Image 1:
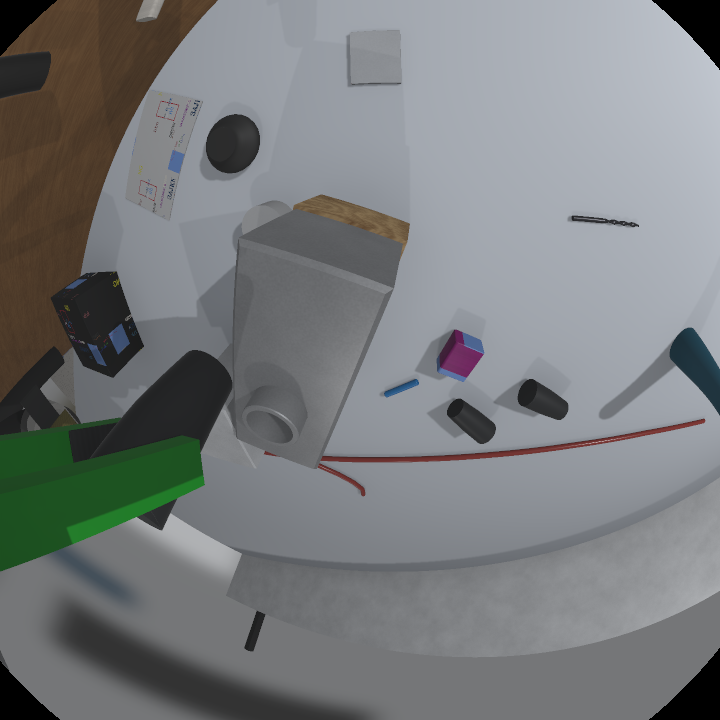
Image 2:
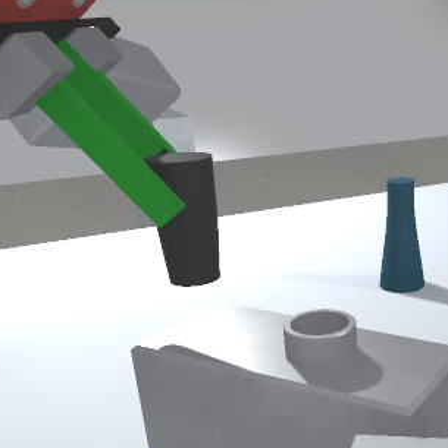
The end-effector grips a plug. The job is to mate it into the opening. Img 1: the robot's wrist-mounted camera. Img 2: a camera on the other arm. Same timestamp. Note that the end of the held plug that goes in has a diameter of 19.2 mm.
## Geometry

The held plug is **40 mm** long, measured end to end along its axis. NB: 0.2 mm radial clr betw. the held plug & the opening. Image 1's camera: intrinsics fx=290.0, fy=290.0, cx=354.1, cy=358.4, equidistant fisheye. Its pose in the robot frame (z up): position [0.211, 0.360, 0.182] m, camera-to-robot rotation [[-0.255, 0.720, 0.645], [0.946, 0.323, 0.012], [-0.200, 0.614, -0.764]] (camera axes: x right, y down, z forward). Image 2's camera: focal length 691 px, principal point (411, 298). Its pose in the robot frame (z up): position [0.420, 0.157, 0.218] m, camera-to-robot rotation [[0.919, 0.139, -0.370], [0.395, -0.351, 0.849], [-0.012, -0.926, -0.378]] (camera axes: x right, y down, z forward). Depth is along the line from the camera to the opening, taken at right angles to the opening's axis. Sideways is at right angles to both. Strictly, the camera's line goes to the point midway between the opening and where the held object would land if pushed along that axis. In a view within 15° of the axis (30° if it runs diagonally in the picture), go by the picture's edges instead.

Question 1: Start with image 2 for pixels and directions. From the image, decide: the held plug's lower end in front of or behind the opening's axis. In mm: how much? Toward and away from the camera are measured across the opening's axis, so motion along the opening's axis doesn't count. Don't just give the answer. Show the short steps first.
Image 2: tip at (195, 278), opening at (319, 322)
Image 1: tip at (207, 374), opening at (269, 427)
Let g be the gap along the axis, d the offset away from image 2's camera, and s the offset to the right in image 2
s ≈ -38.7 mm
In image 2 it looks 17.6 mm out along the axis: 0.91 g + 0.4 d + 0.04 s = 17.6
In image 1 it looks -4.4 mm out along the axis: 0.86 g - 0.39 d + 0.33 s = -4.4
Solving: g = 15.5 mm, d = 12.7 mm
So: 12.7 mm behind

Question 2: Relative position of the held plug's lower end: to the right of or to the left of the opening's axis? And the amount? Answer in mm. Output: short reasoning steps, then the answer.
Tip at (195, 278), opening at (319, 322)
Gap along the axis ≈ 15.3 mm
Pushed straight in, it lands at (201, 320)
Its miss has a component of 117.7 px to the left
Scale that way ≈ 3.04 px/mm
Offset = 117.7 / 3.04 = 38.7 mm
So: 38.7 mm left
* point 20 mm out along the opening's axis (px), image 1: (248, 470)
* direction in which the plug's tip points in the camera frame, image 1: [0.18, -0.61, 0.77]
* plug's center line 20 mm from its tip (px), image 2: (187, 219)
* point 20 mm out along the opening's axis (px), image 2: (315, 266)
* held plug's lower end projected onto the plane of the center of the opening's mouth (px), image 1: (234, 341)
